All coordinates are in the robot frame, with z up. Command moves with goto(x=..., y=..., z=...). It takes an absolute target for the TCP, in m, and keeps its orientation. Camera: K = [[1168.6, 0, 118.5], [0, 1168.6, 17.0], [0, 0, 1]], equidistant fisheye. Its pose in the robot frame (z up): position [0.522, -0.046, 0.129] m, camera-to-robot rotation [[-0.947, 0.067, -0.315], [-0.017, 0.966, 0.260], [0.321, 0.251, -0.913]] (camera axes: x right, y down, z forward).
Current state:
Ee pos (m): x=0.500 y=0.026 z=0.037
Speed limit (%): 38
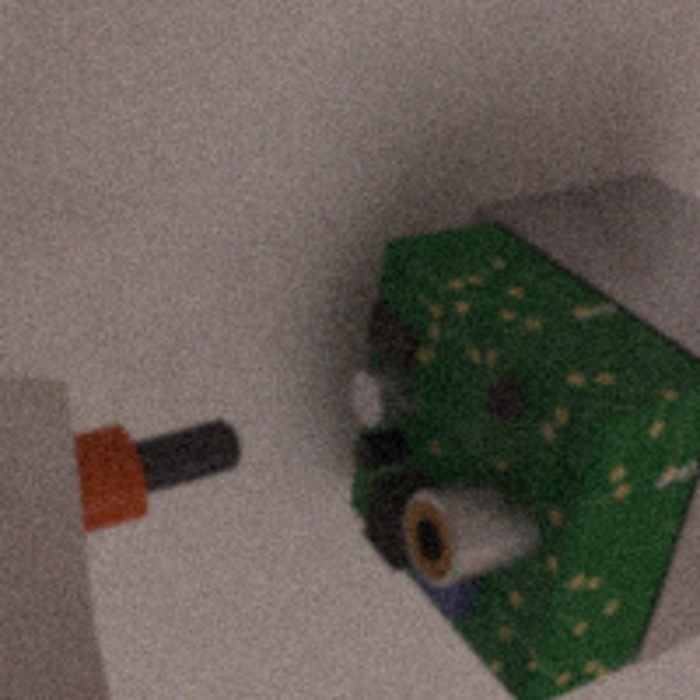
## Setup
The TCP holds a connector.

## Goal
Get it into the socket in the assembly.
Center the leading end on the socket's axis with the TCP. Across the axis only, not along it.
goto(x=0.500, y=0.047, z=0.038)
